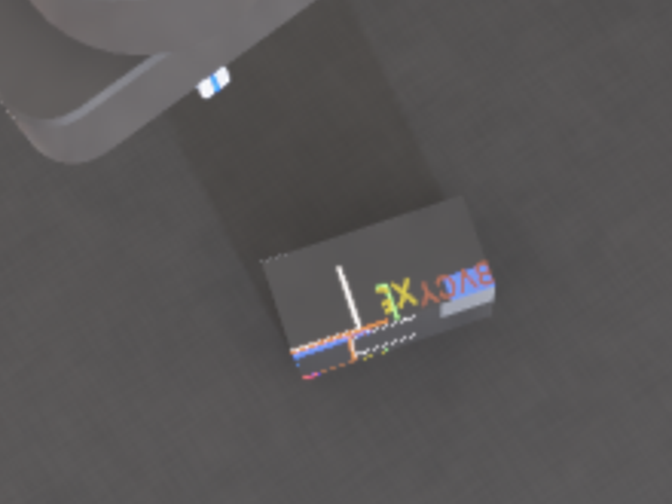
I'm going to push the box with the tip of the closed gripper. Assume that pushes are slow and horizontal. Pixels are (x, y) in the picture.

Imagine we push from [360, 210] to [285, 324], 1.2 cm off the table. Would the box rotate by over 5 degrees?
Yes.
